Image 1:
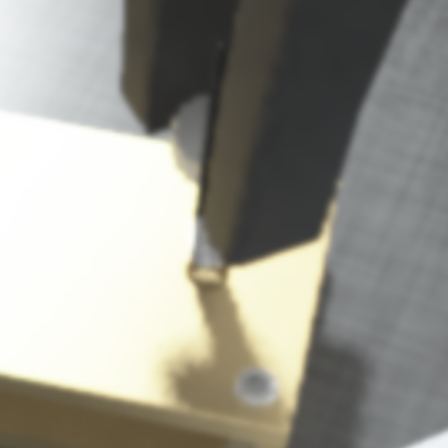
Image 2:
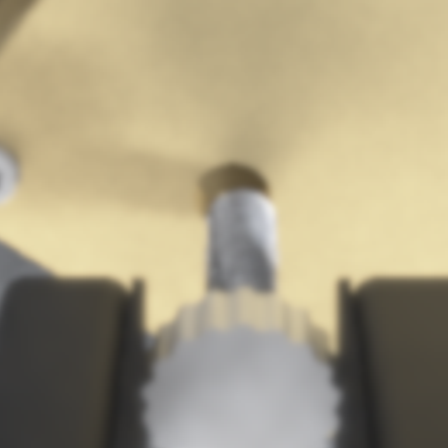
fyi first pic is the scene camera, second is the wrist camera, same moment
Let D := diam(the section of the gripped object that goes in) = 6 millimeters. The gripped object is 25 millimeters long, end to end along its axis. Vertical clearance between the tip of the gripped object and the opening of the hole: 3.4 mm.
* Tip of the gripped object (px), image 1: [207, 252]
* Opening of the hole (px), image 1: [207, 271]
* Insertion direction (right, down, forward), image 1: [0.01, 0.54, 0.84]
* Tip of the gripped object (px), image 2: [241, 219]
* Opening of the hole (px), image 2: [232, 196]
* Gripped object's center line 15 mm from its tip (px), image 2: [241, 323]
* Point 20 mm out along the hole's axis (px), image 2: [231, 334]
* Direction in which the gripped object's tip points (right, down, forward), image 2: [0.00, -0.35, 0.94]
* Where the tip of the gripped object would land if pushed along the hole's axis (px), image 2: [241, 198]
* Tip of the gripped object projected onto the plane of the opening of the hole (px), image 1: [205, 267]
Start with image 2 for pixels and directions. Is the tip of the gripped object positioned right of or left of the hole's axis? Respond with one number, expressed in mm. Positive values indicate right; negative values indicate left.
0.8
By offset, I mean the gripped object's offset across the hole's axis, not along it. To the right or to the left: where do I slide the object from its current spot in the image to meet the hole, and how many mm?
To the left, 0.8 mm
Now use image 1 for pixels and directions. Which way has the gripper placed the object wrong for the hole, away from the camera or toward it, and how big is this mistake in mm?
Away from the camera, 0.7 mm.
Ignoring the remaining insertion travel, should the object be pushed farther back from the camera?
No.
